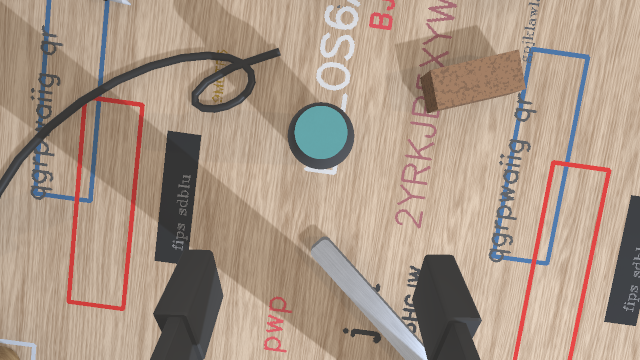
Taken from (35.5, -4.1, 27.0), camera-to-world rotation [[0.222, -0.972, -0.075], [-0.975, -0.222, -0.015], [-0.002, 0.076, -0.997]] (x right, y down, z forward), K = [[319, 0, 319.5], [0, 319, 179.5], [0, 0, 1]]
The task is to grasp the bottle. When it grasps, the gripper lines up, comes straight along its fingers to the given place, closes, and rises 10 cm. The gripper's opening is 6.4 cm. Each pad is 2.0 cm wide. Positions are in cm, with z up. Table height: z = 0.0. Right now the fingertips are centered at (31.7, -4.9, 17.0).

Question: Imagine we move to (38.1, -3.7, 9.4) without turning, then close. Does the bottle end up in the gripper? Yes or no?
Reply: Yes

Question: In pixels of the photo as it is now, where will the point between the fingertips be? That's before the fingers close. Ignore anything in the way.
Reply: (323, 107)

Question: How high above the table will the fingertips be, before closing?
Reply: 9.4 cm
